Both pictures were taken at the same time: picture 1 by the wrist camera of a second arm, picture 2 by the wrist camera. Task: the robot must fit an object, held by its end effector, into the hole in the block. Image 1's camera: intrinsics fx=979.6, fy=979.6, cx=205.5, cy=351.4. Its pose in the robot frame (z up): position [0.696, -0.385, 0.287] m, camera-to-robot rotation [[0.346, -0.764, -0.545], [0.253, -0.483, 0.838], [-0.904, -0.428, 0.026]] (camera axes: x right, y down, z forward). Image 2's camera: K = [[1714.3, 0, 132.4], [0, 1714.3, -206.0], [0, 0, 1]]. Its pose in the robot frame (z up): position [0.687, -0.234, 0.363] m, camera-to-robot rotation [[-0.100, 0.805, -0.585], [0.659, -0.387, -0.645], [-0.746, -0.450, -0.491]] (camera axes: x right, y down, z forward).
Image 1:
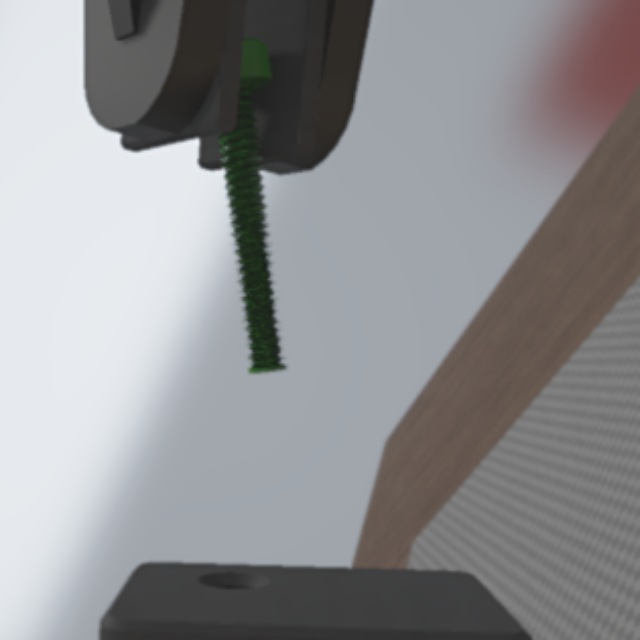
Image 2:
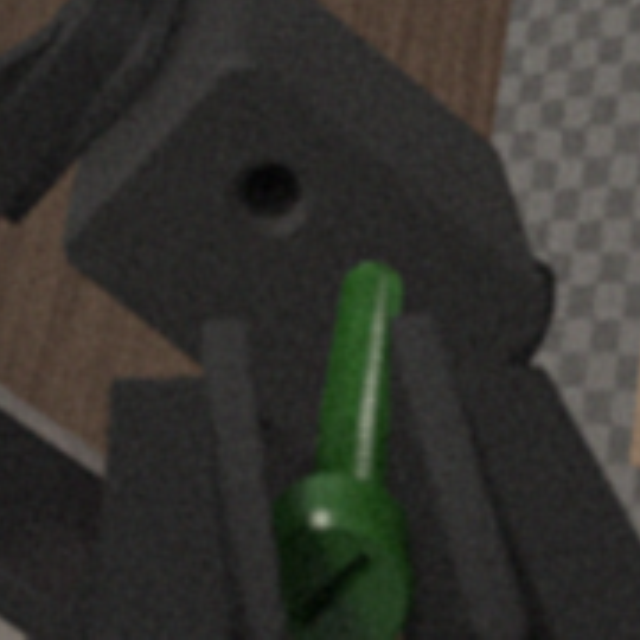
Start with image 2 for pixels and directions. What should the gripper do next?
Tilt the object's back end 8° right and 4° to the far side, pivoting on its tip. Shift the object 6 mm left and 2 mm to the far side. Then guide it straight in.
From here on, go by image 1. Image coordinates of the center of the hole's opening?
(233, 580)
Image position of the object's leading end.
(267, 371)
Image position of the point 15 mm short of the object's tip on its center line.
(247, 214)
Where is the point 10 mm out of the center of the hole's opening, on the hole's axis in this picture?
(235, 467)
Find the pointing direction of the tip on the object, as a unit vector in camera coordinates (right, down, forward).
[0.13, 0.99, 0.03]
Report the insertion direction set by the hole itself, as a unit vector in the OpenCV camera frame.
[-0.02, 1.00, -0.01]
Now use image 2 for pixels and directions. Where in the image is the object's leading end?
(373, 290)
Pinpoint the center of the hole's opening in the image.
(271, 197)
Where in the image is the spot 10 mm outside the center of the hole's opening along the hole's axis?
(273, 265)
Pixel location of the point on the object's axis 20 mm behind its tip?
(350, 465)
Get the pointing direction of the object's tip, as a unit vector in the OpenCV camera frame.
[0.20, -0.18, 0.96]
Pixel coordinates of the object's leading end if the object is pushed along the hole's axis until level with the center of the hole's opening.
(355, 161)
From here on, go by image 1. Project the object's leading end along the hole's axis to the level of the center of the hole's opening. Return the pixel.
(264, 566)
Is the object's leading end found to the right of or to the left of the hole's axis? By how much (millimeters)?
3 mm right
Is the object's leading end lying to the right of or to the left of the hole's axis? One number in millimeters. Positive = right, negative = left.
+3
